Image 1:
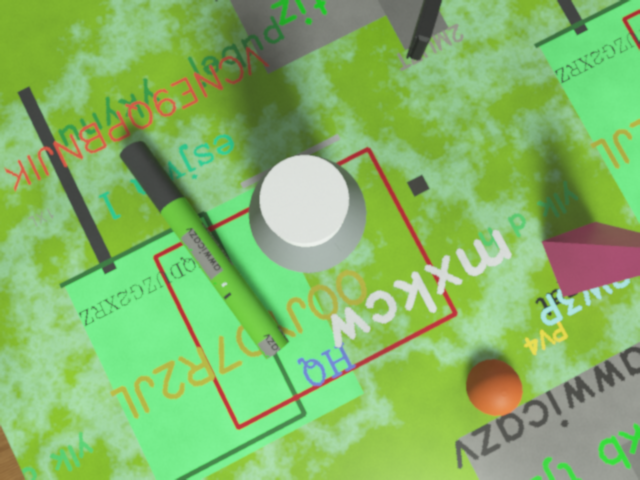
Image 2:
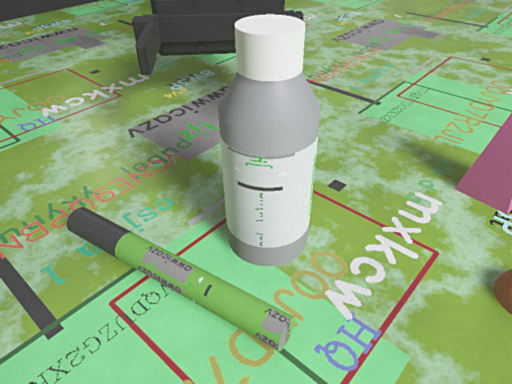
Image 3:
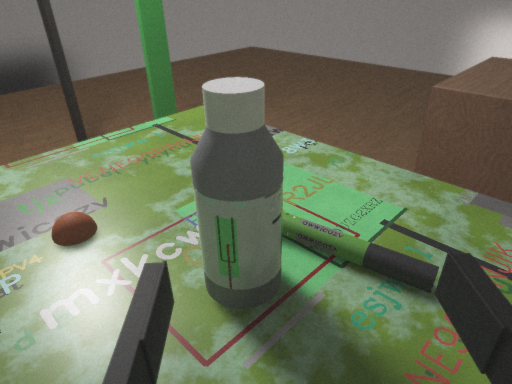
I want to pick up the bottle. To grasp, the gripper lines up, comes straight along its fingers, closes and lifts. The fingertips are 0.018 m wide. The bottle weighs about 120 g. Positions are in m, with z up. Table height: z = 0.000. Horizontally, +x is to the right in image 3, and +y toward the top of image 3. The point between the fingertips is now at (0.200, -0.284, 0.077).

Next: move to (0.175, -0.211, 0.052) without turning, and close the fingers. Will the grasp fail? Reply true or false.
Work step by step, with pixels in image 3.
Open fingertips: (158, 217) and (322, 212)
Their height above the table: 0.052 m
Way in: clear.
The fingers overlap it by 0.017 m from their tips.
Width at the pads: 0.044 m
Once gripped, the pads press on it about 15° from head-on.
Weight: about 120 g
Center of mass: (239, 209)
The pads can hold that.
Answer: false
